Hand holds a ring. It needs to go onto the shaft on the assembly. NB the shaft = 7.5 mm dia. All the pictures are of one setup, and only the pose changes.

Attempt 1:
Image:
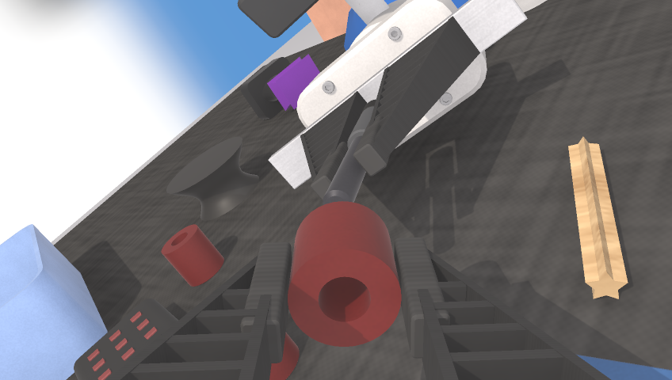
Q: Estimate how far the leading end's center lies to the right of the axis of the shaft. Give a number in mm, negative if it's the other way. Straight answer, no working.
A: 4.8
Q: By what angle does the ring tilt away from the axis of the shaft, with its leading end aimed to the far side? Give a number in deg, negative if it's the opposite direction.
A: 9

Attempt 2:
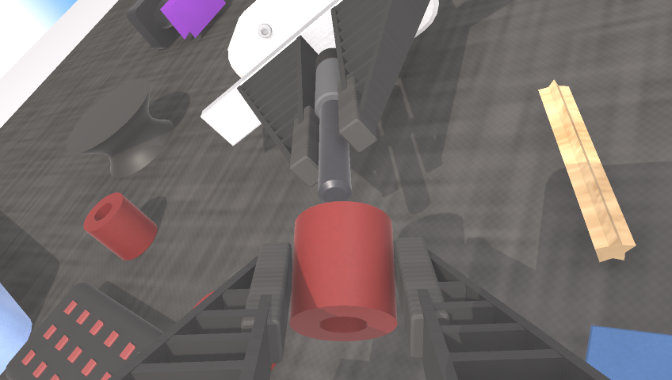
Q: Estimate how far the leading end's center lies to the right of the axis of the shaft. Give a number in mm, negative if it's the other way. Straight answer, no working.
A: 1.7
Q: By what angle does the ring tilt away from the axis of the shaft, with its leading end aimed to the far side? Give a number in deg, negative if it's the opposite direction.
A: -22
